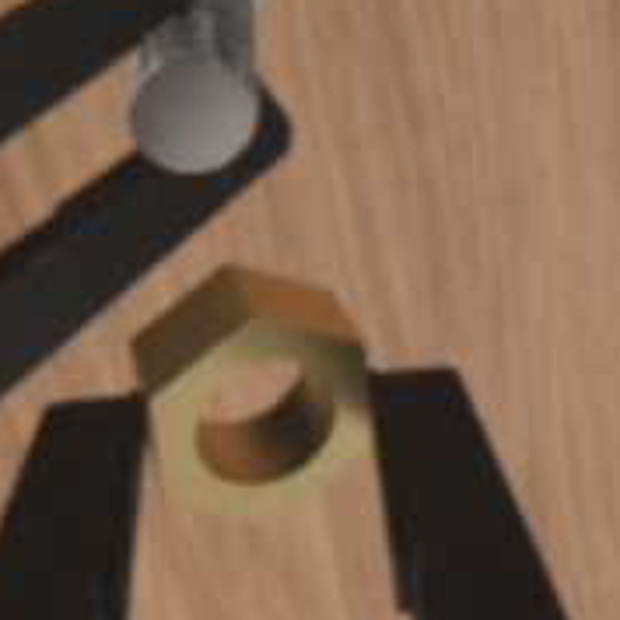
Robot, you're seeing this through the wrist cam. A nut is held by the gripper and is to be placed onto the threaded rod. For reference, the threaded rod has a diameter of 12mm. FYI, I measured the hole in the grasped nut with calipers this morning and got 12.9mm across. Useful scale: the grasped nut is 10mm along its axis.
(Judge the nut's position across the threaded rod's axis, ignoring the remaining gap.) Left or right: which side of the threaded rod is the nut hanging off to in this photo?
right
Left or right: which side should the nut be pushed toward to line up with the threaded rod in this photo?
left
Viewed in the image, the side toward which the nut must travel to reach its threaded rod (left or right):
Left
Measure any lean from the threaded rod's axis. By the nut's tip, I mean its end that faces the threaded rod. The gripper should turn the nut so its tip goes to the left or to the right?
So the tip goes to the right.
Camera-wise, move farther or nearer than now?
Nearer
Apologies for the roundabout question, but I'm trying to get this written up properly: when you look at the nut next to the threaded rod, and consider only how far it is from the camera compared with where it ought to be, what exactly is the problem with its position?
It's too far from the camera
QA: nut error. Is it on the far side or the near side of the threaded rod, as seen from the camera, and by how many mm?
Far side, 22.8 mm
